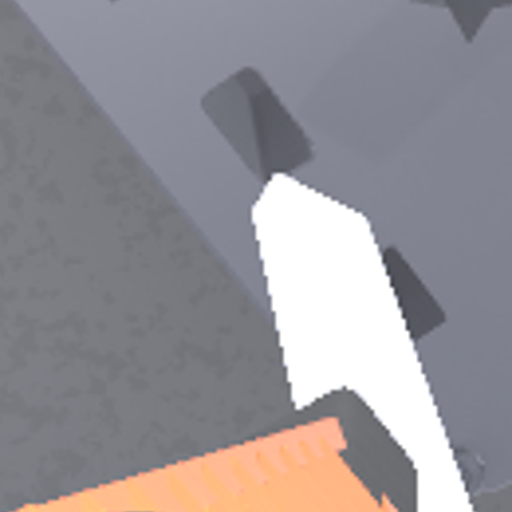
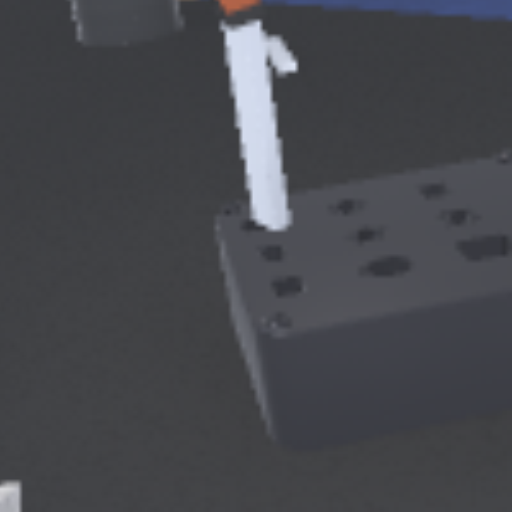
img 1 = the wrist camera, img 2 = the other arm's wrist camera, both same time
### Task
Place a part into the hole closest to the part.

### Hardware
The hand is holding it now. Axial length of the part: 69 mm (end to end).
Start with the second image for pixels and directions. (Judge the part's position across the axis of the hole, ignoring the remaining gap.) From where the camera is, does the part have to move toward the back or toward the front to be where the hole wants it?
back

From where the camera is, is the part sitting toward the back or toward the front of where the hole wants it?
front

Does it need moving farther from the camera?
Yes.

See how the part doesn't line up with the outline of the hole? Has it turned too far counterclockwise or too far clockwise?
counterclockwise

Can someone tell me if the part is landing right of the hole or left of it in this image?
It's landing right of it.

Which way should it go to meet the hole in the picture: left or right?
Left

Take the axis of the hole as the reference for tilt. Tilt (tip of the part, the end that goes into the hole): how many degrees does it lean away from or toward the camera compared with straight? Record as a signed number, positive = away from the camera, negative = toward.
3.5°
